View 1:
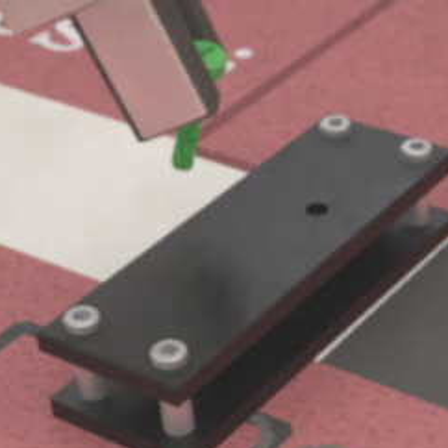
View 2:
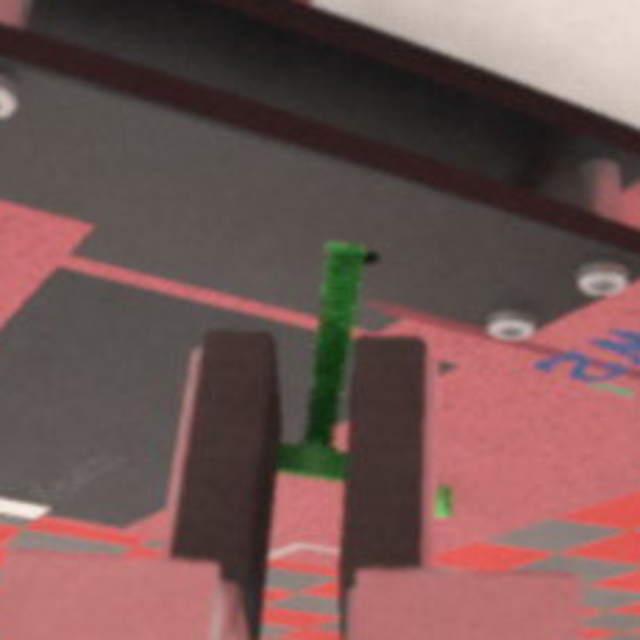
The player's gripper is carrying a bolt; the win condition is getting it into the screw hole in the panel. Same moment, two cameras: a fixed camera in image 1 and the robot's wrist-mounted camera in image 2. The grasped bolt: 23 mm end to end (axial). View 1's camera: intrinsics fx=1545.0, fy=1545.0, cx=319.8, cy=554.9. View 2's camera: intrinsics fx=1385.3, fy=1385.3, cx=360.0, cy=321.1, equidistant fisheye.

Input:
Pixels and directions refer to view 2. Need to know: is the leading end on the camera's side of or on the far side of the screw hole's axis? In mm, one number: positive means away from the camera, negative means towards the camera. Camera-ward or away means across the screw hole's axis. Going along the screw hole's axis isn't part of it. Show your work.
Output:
View 2: leading end at (346, 246), screw hole at (361, 257)
View 1: leading end at (181, 164), screw hole at (316, 209)
Let g be the gap along the axis, d the offset away from view 2's camera, and s the offset to the right in view 2
s ≈ -1.6 mm
In view 2 it looks -0.9 mm out along the axis: 0.91 g + 0.41 d = -0.9
In view 1 it looks -23.2 mm across the axis (right is positive): 0.99 d + 0.12 s = -23.2
Solving: g = 9.5 mm, d = -23.2 mm
=> -23.2
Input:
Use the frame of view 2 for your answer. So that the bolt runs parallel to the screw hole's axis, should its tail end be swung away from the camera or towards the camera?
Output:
towards
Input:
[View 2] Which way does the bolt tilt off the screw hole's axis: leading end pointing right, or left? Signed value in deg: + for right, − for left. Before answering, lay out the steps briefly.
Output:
Leading end at (346, 246)
20 mm back along its center line: (317, 449)
If it were straight, that would be at (337, 443)
The difference has a component of 19.6 px left
At about 10.56 px/mm, that's 19.6 / 10.56 = 1.9 mm
Its tail end leans asin(1.9 / 20) = 5° that way, so its leading end points right
=> 5
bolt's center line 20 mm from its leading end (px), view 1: (201, 67)
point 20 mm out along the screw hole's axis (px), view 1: (311, 105)
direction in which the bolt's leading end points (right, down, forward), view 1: [-0.23, 0.62, 0.75]
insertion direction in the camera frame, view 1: [0.04, 0.72, 0.69]
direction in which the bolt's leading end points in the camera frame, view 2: [0.14, -0.99, 0.09]
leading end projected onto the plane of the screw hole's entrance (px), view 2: (351, 161)
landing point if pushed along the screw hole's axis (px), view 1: (187, 212)
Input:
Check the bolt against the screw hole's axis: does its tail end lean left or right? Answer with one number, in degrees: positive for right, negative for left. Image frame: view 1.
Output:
15
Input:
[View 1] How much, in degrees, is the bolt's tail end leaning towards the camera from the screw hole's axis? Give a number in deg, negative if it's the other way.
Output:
8
